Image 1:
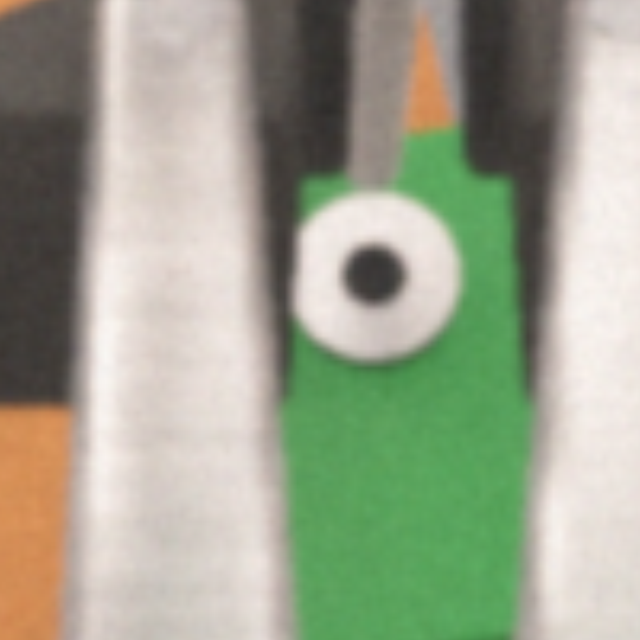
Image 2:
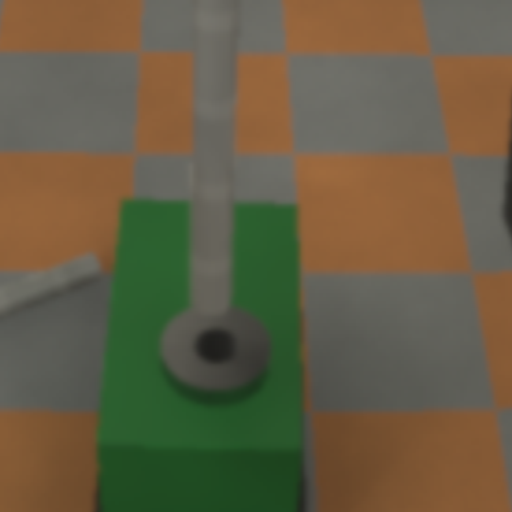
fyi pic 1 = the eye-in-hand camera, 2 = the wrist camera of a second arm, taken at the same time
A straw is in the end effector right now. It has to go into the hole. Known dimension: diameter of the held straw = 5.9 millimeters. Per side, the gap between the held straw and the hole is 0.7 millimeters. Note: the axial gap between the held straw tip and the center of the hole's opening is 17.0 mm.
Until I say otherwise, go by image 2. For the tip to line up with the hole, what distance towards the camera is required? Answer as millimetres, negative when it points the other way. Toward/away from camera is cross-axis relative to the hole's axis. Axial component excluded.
-6

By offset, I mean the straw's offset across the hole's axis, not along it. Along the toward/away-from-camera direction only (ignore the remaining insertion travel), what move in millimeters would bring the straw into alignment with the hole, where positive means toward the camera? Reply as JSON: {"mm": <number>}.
{"mm": -6}

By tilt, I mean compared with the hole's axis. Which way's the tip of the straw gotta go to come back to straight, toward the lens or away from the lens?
Away
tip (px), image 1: [371, 161]
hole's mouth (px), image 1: [373, 274]
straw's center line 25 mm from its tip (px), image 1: [376, 98]
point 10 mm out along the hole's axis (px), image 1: [372, 240]
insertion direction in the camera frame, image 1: [0.00, 0.53, 0.85]
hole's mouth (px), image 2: [216, 345]
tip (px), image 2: [210, 302]
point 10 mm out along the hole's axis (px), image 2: [217, 305]
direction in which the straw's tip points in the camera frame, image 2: [-0.02, 0.84, 0.54]
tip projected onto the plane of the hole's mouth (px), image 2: [209, 372]
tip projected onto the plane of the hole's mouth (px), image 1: [373, 222]
